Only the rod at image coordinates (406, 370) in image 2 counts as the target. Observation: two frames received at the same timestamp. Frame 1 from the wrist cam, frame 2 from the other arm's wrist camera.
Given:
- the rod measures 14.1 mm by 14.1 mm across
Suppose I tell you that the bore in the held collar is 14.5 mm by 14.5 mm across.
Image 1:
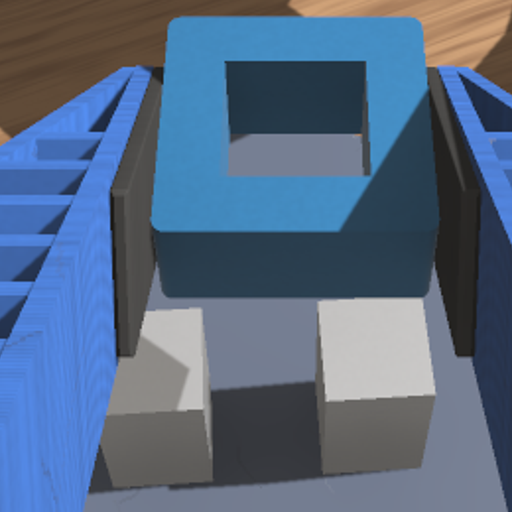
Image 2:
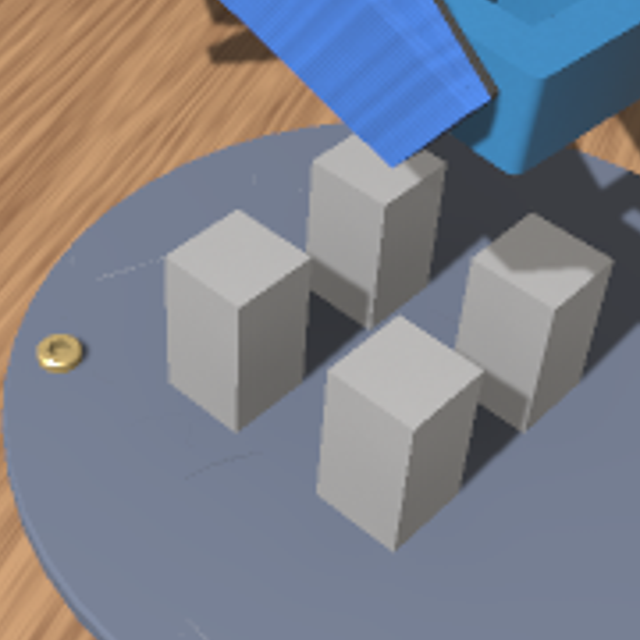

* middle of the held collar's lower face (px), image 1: (295, 188)
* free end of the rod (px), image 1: (375, 346)
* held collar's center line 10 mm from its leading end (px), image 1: (295, 131)
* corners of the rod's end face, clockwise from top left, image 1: (317, 301), (421, 294), (435, 394), (326, 401)
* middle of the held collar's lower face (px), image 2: (500, 66)
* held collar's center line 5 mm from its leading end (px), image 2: (509, 28)
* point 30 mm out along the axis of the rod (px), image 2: (433, 186)
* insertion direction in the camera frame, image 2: [-0.05, 0.70, 0.72]
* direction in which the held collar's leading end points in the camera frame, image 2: [-0.09, 0.67, 0.74]
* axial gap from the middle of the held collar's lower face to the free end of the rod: 40.6 mm
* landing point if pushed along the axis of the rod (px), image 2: (454, 326)
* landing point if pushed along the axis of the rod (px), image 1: (295, 355)

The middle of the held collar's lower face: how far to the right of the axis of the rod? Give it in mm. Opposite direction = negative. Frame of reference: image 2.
+5.2

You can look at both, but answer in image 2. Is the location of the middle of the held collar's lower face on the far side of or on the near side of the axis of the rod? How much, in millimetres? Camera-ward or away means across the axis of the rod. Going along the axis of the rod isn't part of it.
far side, 9.2 mm

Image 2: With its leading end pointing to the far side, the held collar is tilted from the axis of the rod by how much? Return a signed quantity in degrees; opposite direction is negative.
+2

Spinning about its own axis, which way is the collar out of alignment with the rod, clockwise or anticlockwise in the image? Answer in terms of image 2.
It's out clockwise.

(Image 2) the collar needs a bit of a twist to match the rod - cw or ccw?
ccw

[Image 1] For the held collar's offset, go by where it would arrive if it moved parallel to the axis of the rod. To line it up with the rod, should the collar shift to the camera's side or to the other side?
the other side

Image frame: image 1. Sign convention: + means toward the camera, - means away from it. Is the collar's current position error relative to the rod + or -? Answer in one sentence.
The error is +.
